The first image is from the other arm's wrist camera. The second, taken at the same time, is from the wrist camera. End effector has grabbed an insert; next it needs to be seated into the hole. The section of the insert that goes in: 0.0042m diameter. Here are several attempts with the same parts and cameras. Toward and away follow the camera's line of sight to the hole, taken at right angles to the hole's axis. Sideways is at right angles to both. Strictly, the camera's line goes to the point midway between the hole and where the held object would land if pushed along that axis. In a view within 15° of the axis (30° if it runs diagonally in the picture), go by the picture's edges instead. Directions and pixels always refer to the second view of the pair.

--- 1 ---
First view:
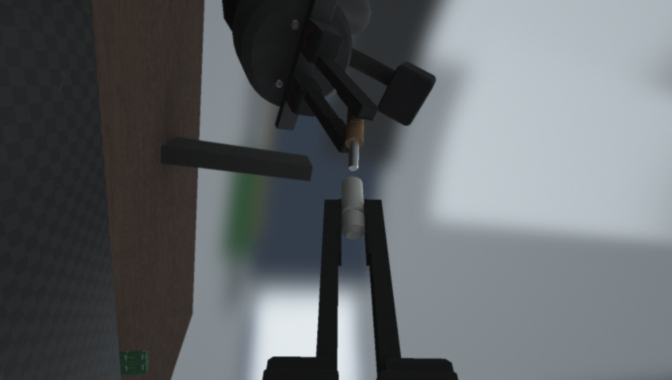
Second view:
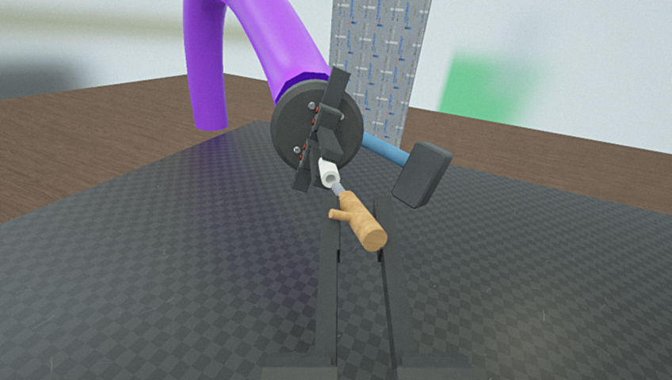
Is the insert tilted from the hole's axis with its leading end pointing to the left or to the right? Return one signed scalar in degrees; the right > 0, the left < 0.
-10
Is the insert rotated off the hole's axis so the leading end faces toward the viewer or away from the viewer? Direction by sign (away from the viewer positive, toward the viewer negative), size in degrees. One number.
-3
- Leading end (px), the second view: (335, 185)
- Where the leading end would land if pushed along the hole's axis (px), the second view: (333, 178)
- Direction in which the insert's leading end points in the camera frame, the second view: [-0.29, -0.41, 0.86]

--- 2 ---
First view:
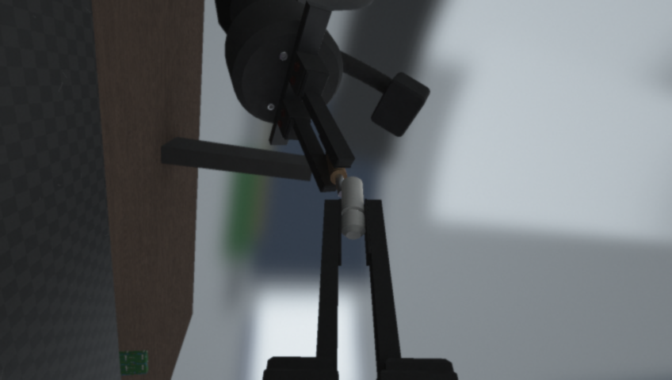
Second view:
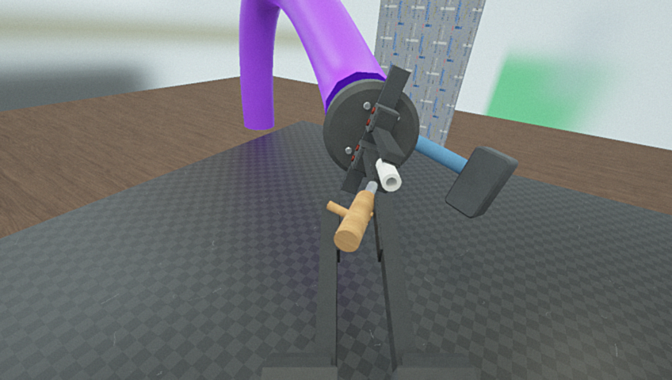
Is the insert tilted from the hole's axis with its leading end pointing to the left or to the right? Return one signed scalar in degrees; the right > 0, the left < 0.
16
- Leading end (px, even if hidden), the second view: (373, 184)
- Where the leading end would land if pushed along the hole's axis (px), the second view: (372, 184)
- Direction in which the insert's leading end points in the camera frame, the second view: [0.31, -0.43, 0.85]

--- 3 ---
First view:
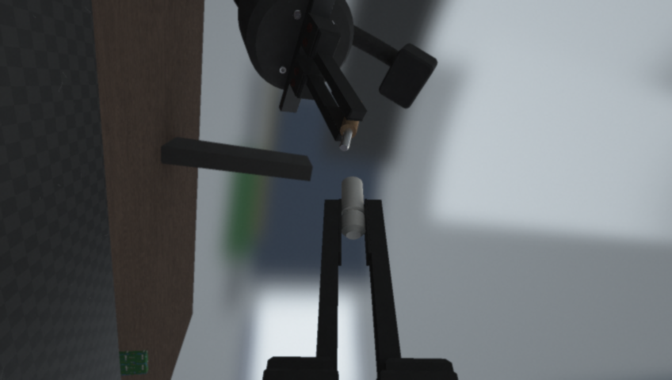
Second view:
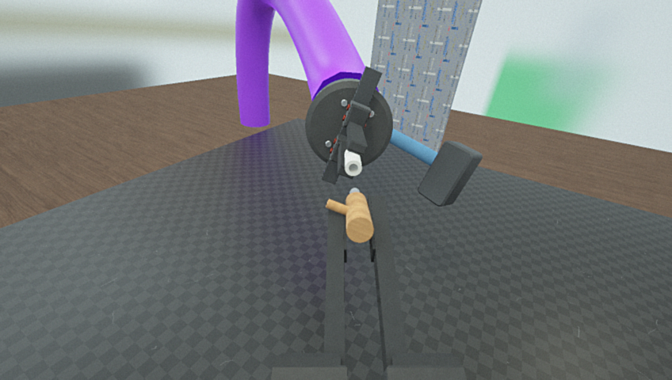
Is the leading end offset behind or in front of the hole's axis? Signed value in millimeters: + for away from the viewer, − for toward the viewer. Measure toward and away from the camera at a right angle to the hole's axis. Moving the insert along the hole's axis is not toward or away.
3
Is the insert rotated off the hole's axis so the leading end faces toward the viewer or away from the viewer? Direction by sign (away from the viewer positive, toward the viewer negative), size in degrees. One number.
10
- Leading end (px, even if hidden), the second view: (354, 192)
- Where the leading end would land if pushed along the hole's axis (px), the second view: (353, 174)
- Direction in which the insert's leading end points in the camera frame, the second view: [0.03, -0.26, 0.96]
